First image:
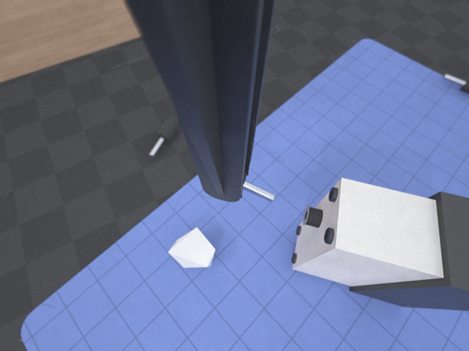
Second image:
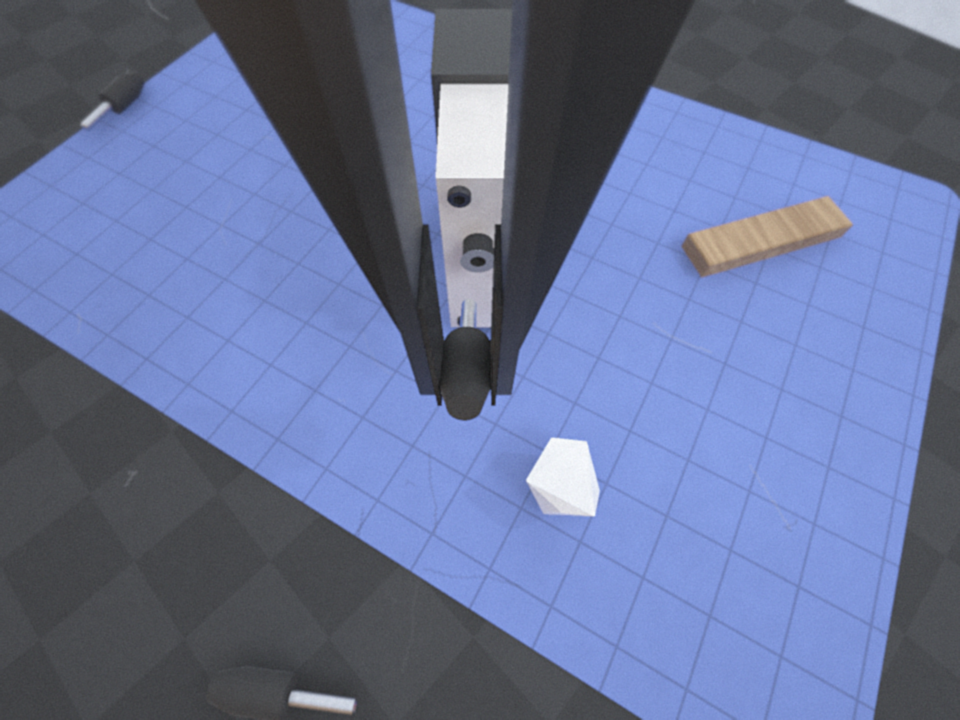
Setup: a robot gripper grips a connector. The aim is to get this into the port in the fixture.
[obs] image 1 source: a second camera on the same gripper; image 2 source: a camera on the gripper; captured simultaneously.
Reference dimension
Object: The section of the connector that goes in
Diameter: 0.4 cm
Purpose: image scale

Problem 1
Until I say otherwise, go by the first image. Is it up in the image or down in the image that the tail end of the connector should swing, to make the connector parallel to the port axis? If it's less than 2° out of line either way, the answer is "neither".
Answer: down
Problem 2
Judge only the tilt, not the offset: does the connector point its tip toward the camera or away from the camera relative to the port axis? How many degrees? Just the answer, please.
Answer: away, 23°
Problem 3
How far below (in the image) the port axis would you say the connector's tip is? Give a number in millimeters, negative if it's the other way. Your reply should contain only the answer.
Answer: -3.7
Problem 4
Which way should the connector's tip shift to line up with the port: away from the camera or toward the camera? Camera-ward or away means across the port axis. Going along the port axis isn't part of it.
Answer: away
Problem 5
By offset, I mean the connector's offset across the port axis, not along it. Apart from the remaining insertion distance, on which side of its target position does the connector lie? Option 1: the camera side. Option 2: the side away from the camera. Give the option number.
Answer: 1
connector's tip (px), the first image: [273, 198]
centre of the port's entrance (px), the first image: [306, 215]
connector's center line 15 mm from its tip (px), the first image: [246, 185]
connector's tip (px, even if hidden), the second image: [469, 304]
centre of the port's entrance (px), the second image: [478, 261]
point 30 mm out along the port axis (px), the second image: [477, 356]
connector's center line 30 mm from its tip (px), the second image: [465, 380]
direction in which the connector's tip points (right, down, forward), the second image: [0.01, -0.62, 0.79]
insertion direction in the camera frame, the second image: [0.00, -0.89, 0.45]
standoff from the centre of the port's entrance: 17.1 mm
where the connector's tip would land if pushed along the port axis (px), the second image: [469, 251]
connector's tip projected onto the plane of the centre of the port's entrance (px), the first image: [309, 207]
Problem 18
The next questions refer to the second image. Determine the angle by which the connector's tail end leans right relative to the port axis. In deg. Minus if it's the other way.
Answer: -1
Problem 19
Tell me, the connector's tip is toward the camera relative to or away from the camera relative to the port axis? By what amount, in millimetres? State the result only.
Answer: toward, 4.4 mm
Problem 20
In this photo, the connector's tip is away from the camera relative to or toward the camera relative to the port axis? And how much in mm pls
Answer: toward, 4.4 mm
